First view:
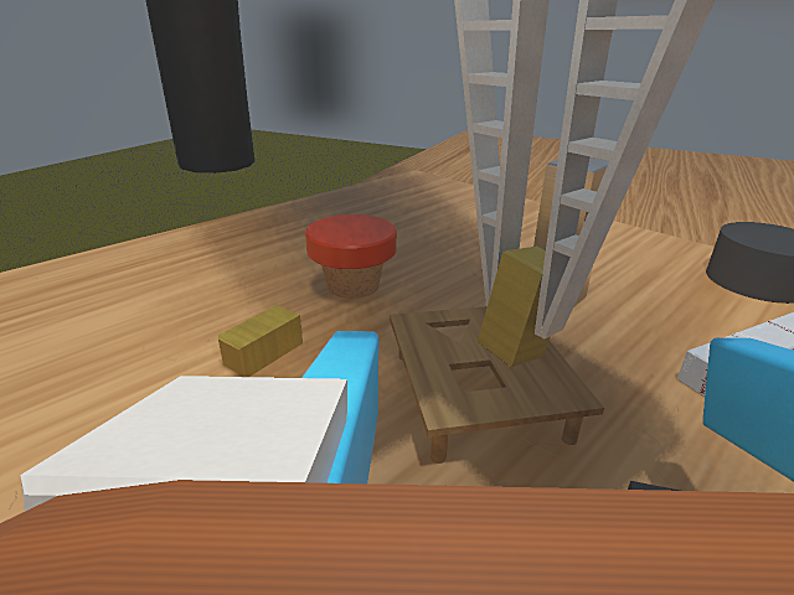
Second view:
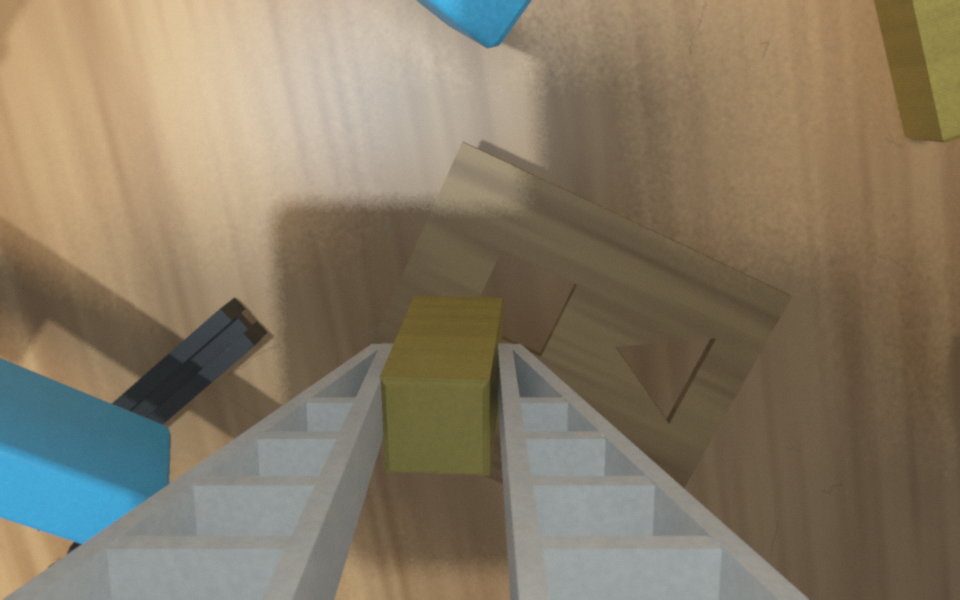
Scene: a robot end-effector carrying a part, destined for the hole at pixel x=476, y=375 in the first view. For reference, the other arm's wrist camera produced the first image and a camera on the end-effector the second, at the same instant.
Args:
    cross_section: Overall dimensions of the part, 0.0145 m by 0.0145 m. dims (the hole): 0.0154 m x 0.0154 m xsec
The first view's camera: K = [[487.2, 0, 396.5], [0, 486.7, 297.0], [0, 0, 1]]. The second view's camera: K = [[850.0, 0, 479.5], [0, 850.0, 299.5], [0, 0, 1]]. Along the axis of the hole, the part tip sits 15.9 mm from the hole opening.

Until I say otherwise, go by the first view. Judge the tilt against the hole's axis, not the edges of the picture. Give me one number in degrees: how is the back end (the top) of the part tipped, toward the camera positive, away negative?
-3°
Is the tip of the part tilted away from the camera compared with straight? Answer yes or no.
no
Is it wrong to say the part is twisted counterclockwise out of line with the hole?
No
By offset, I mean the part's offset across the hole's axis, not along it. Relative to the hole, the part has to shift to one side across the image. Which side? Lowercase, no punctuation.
left
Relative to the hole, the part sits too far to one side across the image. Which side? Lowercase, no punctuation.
right
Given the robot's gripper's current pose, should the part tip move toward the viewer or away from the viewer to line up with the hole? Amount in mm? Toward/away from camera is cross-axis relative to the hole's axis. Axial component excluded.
6.1 mm away
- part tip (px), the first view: (509, 351)
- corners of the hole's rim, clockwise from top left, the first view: (448, 364), (490, 359), (506, 387), (461, 392)
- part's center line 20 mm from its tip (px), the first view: (527, 294)
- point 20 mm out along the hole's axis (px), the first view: (482, 325)
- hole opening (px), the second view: (521, 304)
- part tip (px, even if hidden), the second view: (459, 334)
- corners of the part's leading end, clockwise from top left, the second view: (420, 298), (497, 300), (497, 370), (422, 368)
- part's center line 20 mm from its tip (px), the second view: (445, 389)
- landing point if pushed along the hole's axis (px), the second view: (462, 312)
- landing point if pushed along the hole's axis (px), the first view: (503, 391)
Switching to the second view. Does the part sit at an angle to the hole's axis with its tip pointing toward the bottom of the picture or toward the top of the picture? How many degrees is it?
8 deg up
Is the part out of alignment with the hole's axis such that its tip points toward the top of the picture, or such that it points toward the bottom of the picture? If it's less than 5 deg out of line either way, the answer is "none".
up
